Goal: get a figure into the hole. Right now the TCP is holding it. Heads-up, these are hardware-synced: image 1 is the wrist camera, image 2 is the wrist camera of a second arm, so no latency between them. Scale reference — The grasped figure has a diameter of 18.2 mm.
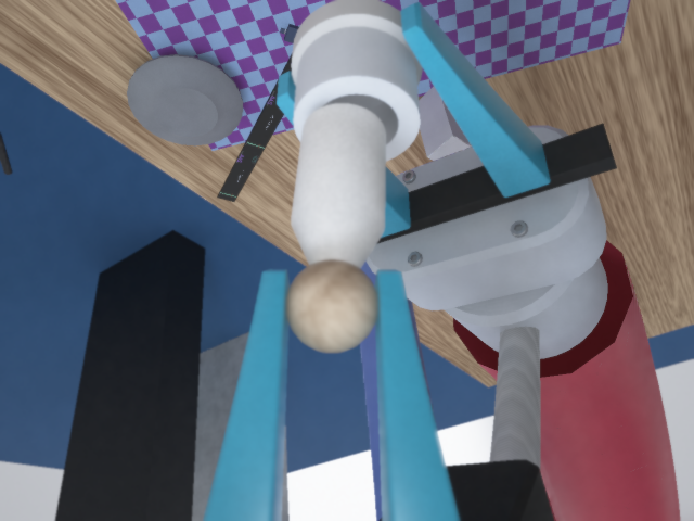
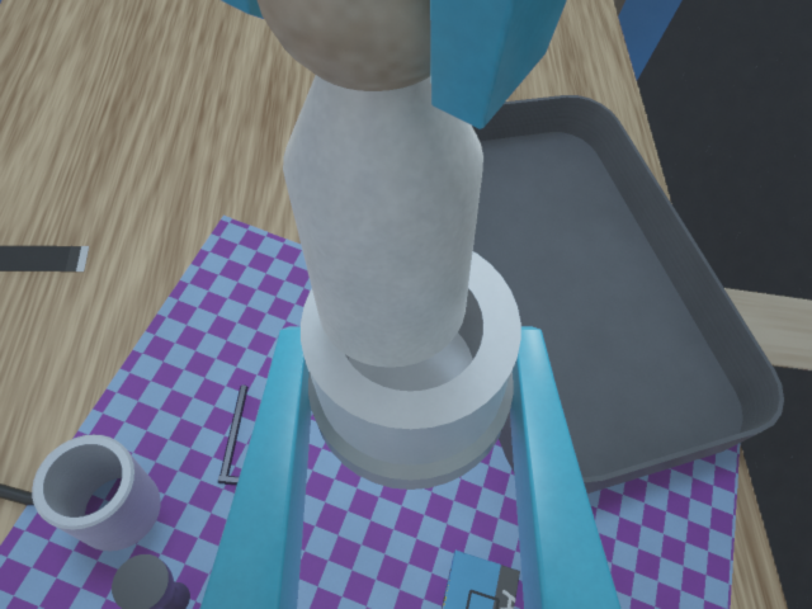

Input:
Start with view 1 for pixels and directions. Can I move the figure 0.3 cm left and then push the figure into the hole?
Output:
No. That move goes the wrong way. Tilt the figure's rear end 2 degrees right and 2 degrees away from the camera, pivoting on its leading end. Move the figure 0.3 cm right. Then push it straight in.
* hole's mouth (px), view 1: x=356, y=126
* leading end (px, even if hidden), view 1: x=344, y=134
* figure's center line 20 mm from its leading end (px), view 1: x=339, y=207
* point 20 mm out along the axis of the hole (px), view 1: x=356, y=200
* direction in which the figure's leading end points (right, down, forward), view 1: [0.04, -0.85, 0.53]
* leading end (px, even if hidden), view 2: x=392, y=303
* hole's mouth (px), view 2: x=410, y=323
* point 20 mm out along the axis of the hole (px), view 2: x=410, y=226
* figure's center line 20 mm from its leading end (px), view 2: x=385, y=190
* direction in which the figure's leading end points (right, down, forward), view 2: [0.01, 0.55, 0.84]
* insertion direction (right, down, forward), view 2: [0.00, 0.50, 0.87]
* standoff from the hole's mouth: 0.2 cm
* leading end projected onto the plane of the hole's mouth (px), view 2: x=392, y=313
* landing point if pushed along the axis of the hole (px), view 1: x=344, y=126
